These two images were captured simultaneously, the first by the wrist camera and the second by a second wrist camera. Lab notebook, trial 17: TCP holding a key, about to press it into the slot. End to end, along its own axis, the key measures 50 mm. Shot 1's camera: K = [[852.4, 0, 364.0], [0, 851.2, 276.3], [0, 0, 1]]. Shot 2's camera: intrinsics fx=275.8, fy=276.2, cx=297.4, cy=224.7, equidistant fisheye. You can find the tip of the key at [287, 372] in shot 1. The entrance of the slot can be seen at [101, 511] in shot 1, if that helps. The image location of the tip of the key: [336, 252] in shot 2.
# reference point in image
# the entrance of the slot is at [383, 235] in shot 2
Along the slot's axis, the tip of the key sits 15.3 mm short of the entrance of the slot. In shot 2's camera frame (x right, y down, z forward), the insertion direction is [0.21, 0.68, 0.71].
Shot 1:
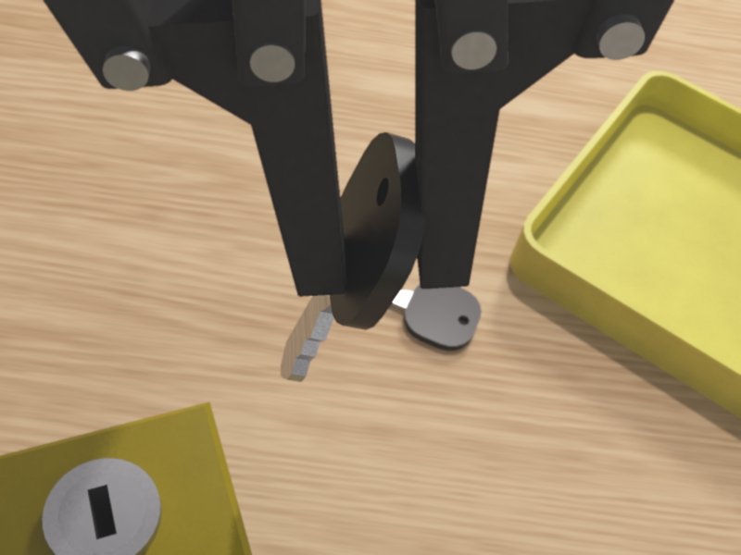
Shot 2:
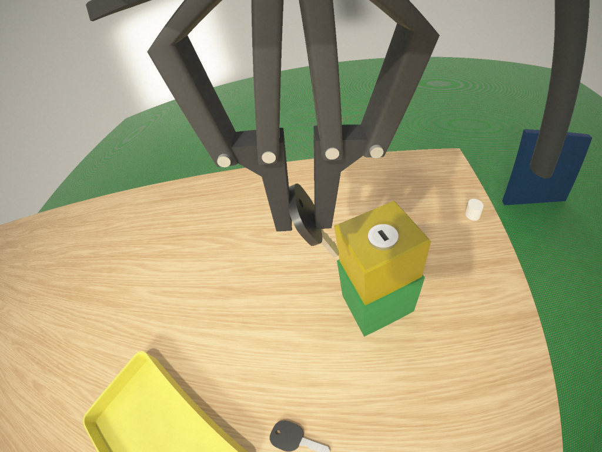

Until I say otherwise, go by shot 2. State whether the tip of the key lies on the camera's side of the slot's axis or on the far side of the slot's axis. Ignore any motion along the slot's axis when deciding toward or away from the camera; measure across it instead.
Camera's side
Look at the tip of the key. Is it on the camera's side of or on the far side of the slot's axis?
Camera's side
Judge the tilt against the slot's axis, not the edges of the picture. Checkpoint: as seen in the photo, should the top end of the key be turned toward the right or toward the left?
right
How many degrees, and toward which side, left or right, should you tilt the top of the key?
15.4 degrees, right
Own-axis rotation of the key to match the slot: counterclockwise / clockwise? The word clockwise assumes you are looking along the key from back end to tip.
Counterclockwise
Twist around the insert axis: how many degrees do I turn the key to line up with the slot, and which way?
16.7°, counterclockwise
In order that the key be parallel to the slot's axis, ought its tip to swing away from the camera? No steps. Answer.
No
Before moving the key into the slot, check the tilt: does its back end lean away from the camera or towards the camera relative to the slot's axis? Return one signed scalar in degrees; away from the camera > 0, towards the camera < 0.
-8.7
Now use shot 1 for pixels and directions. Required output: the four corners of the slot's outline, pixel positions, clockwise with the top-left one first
[87, 489], [107, 484], [116, 533], [96, 539]
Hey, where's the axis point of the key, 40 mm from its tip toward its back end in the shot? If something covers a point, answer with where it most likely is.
[381, 217]
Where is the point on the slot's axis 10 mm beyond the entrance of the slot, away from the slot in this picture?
[93, 490]
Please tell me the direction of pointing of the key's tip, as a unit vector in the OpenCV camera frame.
[-0.39, 0.62, 0.68]
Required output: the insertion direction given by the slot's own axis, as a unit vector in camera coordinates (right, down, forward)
[-0.11, 0.57, 0.81]
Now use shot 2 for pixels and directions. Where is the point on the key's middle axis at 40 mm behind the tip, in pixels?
[302, 210]
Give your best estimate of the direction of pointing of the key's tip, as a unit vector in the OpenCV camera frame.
[0.47, 0.52, 0.71]
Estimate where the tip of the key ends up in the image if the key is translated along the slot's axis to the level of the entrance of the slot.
[339, 268]
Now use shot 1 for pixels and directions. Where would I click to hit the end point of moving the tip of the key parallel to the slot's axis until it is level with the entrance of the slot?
[284, 411]
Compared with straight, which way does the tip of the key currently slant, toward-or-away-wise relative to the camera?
Toward the camera
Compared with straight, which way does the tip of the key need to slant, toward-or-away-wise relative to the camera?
Away from the camera
